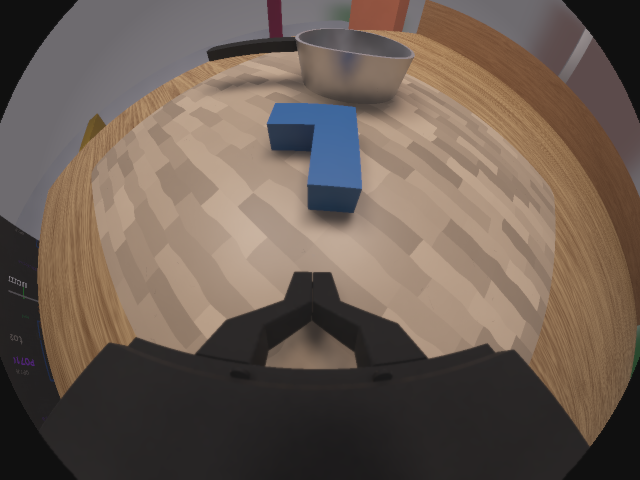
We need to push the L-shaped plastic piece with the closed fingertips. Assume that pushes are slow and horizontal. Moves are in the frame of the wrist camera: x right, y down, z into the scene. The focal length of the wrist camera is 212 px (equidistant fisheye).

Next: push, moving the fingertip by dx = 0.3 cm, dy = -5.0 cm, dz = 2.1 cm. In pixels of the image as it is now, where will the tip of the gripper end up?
[318, 194]

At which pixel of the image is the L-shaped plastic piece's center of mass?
[321, 143]

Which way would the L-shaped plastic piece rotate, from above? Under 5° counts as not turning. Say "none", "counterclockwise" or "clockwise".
none
